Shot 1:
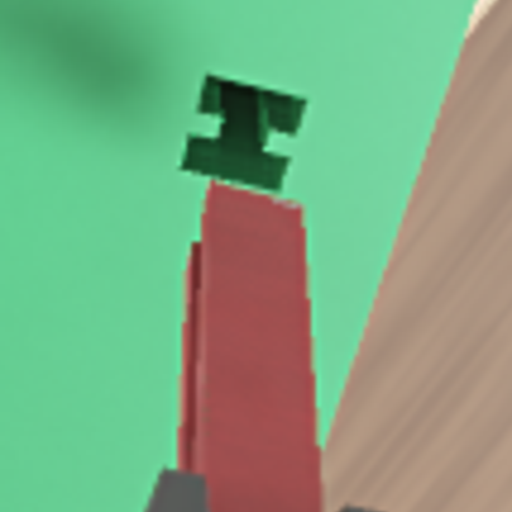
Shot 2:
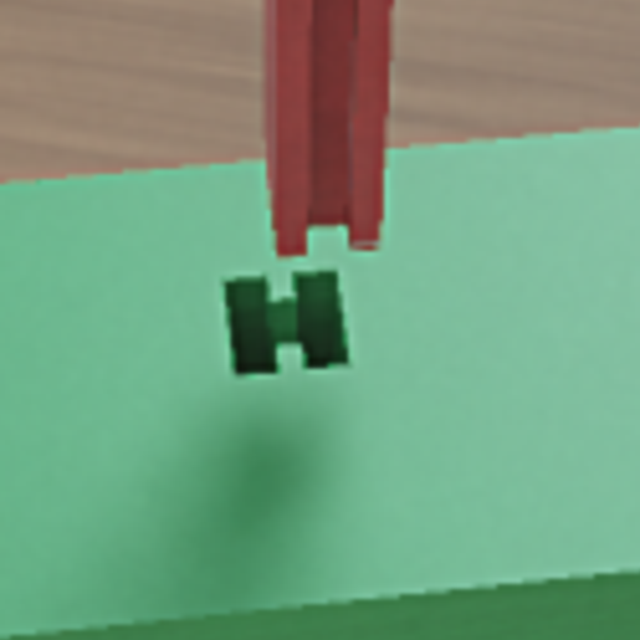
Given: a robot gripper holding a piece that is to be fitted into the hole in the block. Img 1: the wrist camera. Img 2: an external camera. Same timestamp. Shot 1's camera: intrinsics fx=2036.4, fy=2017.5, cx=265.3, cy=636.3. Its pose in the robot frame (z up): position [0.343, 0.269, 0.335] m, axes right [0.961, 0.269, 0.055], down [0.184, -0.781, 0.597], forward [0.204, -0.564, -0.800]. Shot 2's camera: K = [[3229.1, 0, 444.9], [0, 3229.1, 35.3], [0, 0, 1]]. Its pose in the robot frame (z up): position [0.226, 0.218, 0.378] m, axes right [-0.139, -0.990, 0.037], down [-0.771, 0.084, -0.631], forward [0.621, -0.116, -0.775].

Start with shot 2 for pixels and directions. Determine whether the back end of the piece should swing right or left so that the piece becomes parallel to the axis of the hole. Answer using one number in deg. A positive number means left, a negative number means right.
+0.2
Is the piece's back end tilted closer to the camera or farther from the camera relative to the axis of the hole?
Closer
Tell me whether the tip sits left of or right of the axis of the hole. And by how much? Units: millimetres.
Right, 3 mm
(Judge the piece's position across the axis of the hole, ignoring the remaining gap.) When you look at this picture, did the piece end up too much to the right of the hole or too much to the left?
right
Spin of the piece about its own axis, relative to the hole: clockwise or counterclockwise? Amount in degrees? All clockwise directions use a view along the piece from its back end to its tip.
0.0 degrees
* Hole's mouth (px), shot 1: (242, 135)
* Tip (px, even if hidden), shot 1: (244, 232)
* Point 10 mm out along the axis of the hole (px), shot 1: (248, 182)
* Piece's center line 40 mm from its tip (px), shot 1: (246, 483)
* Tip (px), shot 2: (322, 214)
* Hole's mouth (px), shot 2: (286, 321)
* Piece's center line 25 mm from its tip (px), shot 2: (326, 16)
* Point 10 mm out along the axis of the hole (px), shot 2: (285, 248)
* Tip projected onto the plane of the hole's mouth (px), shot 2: (321, 316)
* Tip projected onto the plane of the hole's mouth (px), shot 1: (236, 165)
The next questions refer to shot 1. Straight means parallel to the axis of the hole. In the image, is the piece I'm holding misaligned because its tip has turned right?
Yes
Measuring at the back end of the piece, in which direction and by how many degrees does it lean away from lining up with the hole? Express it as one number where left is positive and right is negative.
+2.4°
